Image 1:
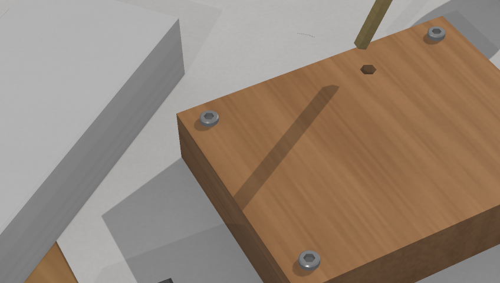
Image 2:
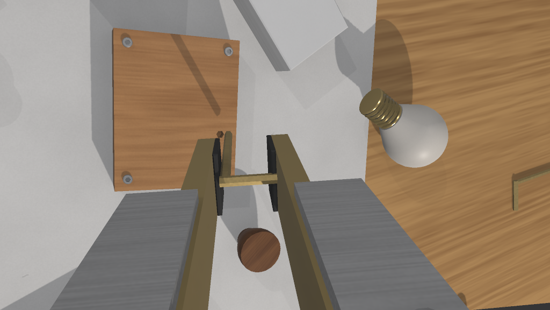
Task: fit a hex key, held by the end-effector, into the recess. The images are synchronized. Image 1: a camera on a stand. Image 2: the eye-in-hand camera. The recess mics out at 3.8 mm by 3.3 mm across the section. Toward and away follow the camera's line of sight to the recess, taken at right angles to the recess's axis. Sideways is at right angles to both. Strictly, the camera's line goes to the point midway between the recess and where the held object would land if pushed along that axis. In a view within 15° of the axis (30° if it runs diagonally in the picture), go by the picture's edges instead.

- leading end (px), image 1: (361, 44)
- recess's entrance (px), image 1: (368, 69)
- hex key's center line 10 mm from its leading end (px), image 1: (375, 16)
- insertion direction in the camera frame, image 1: [0.04, 0.70, 0.71]
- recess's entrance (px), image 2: (220, 134)
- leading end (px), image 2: (228, 134)
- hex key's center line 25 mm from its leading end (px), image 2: (227, 149)
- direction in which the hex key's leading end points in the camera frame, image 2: [-0.09, -0.29, 0.95]
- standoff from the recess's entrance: 6 mm
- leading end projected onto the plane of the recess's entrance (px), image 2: (224, 132)
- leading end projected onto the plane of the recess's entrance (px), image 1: (359, 65)
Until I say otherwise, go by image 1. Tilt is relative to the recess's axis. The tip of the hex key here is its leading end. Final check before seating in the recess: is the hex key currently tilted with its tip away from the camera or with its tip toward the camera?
It is tilted with its tip 11° away from the camera.
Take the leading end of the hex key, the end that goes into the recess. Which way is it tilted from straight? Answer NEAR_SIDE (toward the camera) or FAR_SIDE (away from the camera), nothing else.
FAR_SIDE
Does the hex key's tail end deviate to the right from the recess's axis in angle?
yes
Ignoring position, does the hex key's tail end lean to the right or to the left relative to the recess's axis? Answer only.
right
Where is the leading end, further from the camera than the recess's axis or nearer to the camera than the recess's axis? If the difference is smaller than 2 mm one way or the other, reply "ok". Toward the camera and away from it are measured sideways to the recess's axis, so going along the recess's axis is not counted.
ok
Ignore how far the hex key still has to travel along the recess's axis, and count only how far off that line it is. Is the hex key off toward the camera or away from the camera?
away from the camera
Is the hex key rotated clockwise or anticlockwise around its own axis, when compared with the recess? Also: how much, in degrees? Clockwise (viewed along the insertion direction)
7 degrees anticlockwise
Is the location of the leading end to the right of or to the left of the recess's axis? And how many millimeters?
2 mm left
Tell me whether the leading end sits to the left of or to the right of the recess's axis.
left
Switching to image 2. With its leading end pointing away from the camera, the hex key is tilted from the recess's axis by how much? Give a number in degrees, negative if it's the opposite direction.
14
